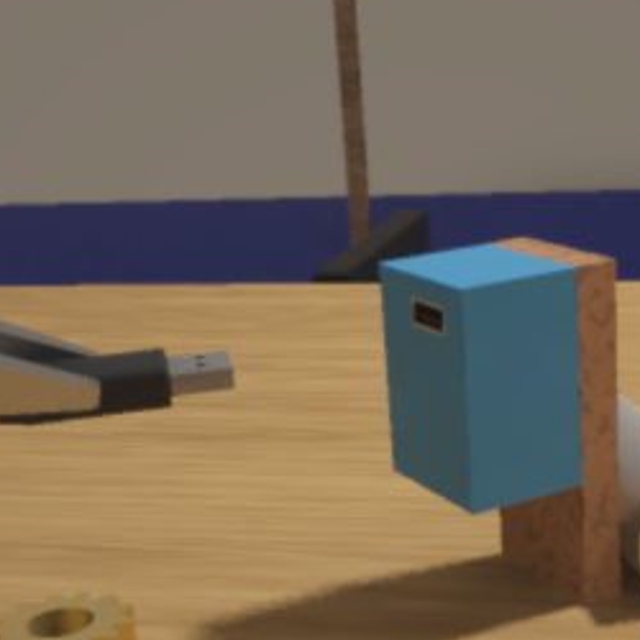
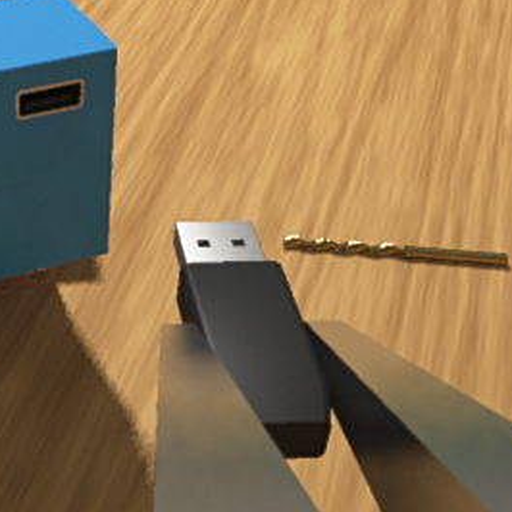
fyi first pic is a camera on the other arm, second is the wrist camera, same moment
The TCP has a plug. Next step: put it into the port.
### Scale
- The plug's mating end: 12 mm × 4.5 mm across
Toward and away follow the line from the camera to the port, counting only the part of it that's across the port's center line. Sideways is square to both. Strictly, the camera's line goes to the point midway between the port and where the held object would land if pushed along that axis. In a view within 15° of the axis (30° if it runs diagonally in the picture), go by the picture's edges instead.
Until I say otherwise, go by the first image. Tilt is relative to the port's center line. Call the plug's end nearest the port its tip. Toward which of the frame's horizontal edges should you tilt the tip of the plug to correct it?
Toward the top edge
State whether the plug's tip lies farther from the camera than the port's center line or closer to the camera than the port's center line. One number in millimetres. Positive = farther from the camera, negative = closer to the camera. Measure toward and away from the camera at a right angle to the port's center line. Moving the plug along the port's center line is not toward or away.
-7
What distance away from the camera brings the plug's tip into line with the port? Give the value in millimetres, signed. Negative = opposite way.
7
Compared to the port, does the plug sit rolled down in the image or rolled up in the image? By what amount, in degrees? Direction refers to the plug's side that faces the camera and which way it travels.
down, 1°
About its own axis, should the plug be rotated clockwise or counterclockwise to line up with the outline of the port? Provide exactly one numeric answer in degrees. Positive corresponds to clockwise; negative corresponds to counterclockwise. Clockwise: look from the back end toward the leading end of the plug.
-1
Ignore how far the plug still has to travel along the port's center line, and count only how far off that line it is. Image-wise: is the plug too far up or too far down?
Too far down
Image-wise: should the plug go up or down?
Up
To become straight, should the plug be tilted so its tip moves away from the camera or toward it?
It should be tilted so its tip moves away from the camera.
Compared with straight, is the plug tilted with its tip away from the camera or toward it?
It's tilted with its tip toward the camera.
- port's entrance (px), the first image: [428, 316]
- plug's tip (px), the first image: [231, 368]
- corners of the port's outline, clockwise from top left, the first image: [412, 299], [442, 310], [443, 333], [414, 322]
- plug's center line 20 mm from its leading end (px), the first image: [125, 382]
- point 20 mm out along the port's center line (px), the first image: [343, 332]
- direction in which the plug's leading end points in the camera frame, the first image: [0.98, -0.13, 0.17]
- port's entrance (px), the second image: [50, 99]
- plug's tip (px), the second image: [212, 232]
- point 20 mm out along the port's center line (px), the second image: [93, 151]
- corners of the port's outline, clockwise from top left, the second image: [19, 94], [80, 81], [80, 104], [19, 116]
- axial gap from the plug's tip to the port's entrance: 48 mm
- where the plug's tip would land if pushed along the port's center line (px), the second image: [87, 94]
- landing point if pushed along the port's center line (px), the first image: [447, 325]
